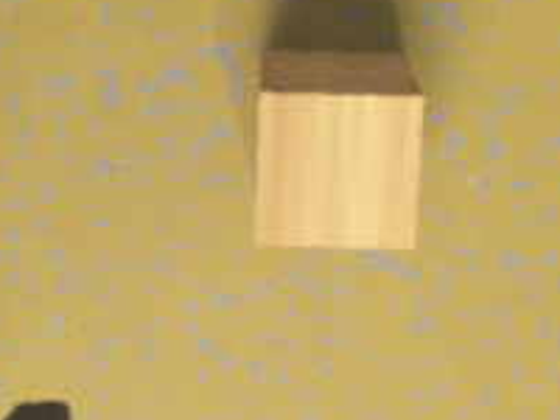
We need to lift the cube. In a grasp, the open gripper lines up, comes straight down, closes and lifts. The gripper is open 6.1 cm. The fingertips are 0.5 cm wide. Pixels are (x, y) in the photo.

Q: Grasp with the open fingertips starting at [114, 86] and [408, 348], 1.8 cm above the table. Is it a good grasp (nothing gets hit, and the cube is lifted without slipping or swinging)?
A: No.
